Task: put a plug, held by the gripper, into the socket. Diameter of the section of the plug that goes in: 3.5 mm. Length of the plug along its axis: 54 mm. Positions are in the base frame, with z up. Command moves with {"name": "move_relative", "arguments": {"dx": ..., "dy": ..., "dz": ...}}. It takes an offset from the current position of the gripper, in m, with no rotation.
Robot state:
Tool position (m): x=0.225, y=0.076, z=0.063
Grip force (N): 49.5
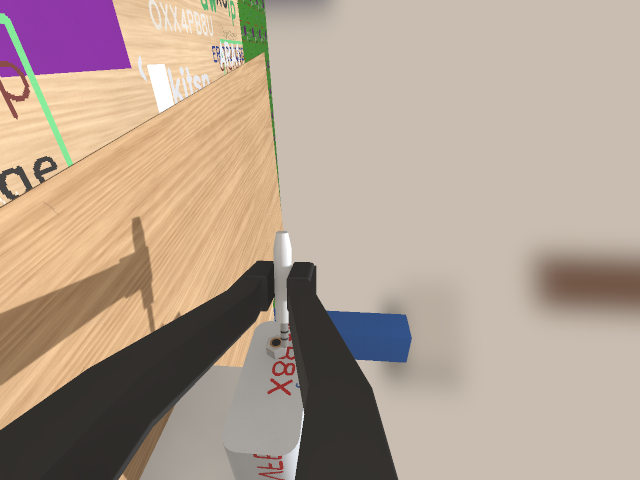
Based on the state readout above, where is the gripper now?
x=0.225, y=0.076, z=0.063
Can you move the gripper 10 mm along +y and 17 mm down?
{"name": "move_relative", "arguments": {"dx": 0.000, "dy": 0.010, "dz": -0.017}}
